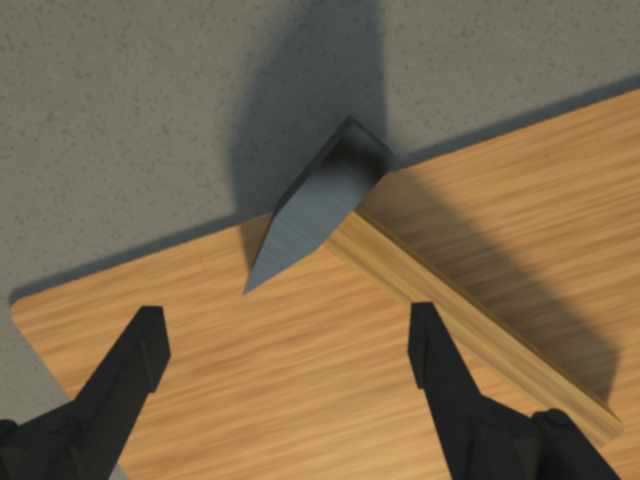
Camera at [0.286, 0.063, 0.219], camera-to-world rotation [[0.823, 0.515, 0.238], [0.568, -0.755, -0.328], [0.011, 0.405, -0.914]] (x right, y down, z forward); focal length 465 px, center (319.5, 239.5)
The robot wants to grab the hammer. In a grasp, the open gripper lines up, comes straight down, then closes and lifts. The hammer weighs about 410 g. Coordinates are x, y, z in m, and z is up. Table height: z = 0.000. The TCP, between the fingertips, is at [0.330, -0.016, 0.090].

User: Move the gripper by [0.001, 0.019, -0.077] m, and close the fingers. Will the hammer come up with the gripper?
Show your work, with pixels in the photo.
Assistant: Open fingertips: [235, 208] and [406, 206]
Their height above the table: 0.013 m
Way in: clear.
The fingers overlap it by 0.012 m from their tips.
Width at the pads: 0.050 m
Once gripped, the pads press on it about 30° from head-on.
Weight: about 410 g
Center of mass: [341, 220], 0.012 m horizontally from the middle of where it's gripped
The pads can hold that.
Answer: Yes.
